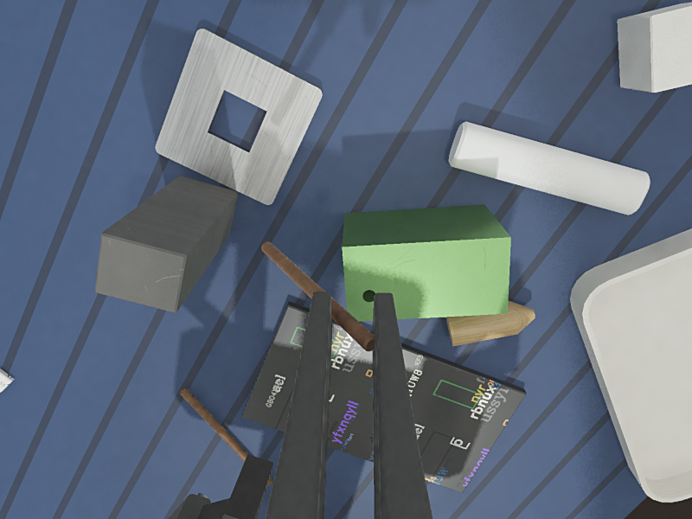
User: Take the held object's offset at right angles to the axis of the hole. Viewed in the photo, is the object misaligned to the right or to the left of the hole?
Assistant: Left
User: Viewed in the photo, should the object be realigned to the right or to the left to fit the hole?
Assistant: Right
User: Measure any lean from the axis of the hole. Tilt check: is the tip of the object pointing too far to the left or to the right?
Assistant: left
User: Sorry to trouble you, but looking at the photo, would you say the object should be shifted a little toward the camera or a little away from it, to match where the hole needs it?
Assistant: away
